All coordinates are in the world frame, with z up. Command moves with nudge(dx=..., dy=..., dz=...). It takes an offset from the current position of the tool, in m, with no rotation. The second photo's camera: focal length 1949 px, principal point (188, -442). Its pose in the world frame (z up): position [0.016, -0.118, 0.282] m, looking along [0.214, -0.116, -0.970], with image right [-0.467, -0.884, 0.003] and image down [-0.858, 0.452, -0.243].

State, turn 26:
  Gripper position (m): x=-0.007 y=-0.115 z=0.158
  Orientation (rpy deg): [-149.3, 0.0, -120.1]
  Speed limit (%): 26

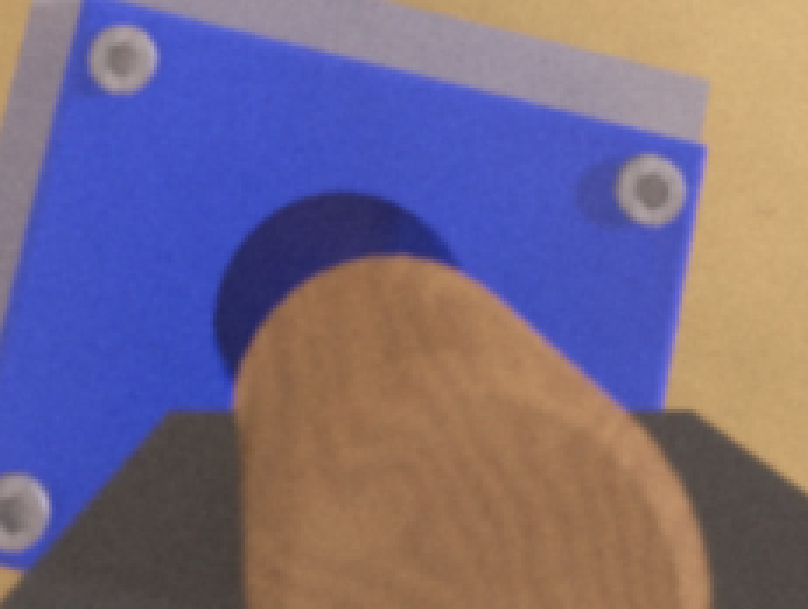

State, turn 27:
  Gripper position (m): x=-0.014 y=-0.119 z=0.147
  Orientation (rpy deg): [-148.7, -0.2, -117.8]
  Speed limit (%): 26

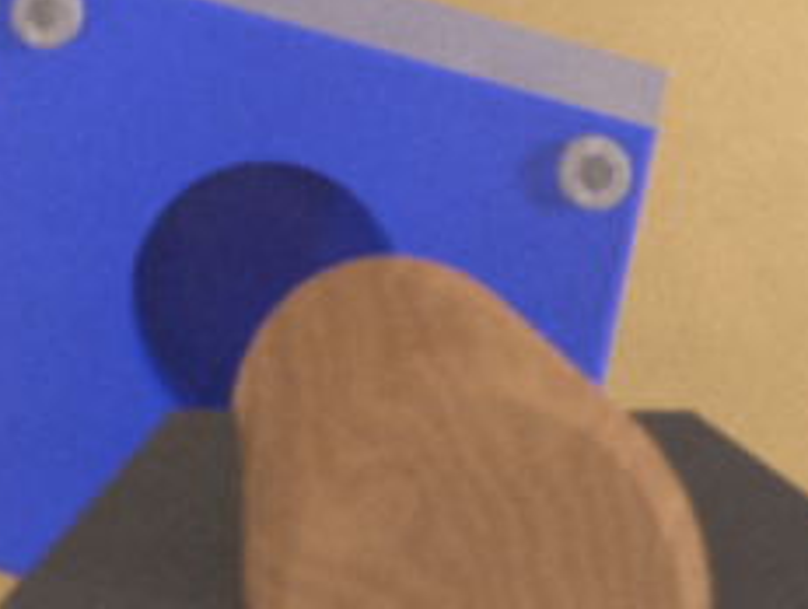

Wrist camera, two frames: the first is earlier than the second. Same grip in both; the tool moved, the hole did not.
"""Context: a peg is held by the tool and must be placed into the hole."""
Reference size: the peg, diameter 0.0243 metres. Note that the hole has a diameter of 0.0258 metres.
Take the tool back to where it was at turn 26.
nudge(dx=0.007, dy=0.004, dz=0.011)

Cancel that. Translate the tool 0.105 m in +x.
nudge(dx=0.105, dy=0.000, dz=0.000)
